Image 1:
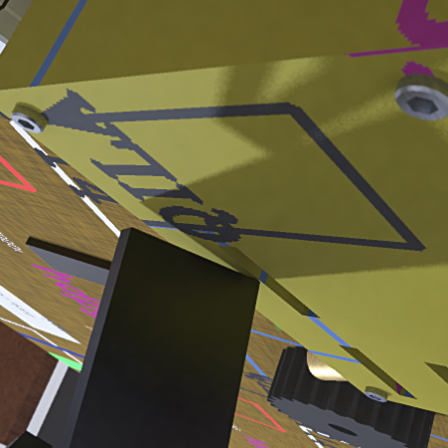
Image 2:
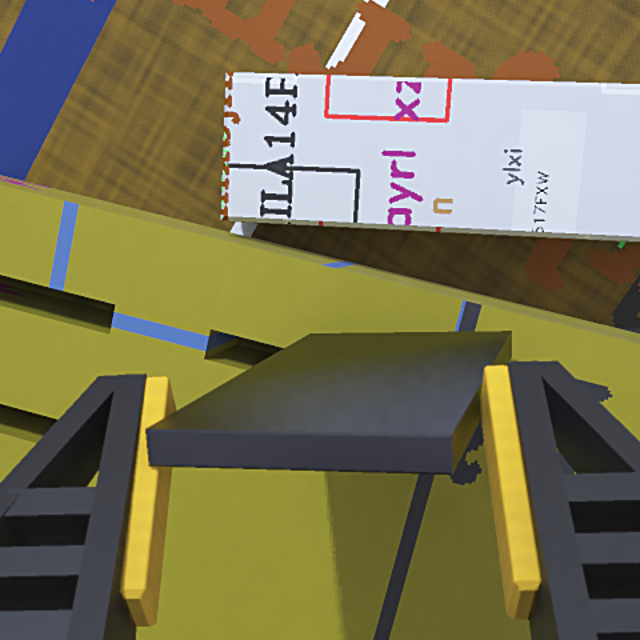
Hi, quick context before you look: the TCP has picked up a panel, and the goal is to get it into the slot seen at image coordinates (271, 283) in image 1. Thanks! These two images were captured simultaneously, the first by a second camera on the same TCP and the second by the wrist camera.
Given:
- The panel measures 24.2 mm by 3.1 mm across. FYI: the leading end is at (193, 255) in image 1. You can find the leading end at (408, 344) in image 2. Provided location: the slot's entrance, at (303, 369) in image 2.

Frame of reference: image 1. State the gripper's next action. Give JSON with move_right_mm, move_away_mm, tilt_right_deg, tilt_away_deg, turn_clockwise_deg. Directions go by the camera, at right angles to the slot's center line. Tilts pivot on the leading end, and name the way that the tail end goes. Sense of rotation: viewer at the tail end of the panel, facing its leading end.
{"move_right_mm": 12.7, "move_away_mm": 4.4, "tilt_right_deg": -9, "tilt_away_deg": -1, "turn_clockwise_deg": 16}
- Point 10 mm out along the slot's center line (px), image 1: (249, 345)
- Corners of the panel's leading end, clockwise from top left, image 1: (121, 228), (131, 226), (260, 281), (248, 282)
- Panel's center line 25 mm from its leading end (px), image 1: (151, 431)
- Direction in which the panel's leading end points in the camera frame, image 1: [0.22, -0.86, 0.46]
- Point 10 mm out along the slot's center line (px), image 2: (290, 379)
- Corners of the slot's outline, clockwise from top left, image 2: (210, 329), (405, 379), (397, 409), (204, 359)
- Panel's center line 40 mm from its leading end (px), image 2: (321, 424)
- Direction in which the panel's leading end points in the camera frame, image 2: [0.29, -0.26, 0.92]
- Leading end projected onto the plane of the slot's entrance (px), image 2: (409, 343)
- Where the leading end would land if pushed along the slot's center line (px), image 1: (197, 244)

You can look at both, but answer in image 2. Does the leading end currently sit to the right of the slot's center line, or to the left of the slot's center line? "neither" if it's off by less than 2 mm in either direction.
Right

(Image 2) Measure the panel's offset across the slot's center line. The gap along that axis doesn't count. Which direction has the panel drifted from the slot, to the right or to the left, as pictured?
It has drifted to the right.

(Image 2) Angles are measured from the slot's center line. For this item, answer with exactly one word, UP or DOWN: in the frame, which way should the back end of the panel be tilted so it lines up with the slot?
UP

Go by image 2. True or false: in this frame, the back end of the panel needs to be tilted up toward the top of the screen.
True
